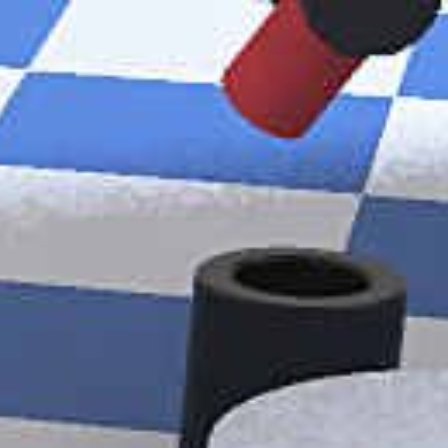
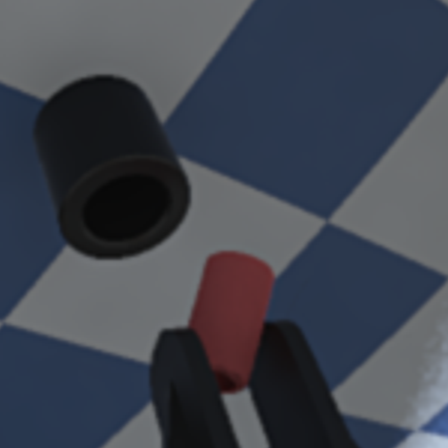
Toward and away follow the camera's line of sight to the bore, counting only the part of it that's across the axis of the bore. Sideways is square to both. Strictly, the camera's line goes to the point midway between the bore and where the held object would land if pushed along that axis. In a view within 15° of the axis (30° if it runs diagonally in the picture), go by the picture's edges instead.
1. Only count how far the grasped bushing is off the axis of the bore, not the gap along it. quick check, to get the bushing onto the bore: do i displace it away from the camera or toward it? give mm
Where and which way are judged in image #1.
toward the camera, 12.5 mm
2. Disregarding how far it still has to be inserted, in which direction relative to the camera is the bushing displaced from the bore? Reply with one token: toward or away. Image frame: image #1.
away
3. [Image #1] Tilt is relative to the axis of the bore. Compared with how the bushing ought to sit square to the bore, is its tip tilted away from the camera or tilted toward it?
Away from the camera
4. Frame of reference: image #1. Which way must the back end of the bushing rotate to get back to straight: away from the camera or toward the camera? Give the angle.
Away from the camera, 19°
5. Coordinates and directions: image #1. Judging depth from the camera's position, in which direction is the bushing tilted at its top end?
Toward the camera's position
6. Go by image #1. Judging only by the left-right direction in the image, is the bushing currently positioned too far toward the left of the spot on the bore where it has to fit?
Yes
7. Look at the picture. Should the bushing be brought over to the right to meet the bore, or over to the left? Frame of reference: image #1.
right
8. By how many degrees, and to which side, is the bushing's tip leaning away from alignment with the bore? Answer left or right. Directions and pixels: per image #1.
30 degrees, left
